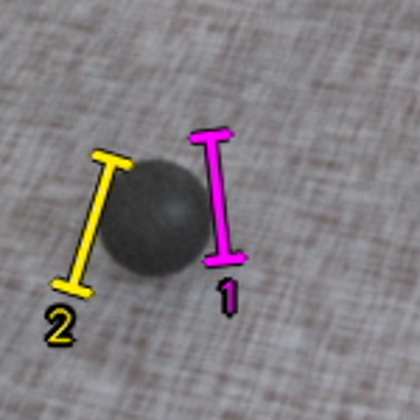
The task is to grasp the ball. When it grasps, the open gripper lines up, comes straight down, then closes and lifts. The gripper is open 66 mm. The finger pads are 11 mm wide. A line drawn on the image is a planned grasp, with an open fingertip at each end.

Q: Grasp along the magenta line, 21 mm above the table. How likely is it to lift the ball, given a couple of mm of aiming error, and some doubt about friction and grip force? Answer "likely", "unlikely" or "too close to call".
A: unlikely
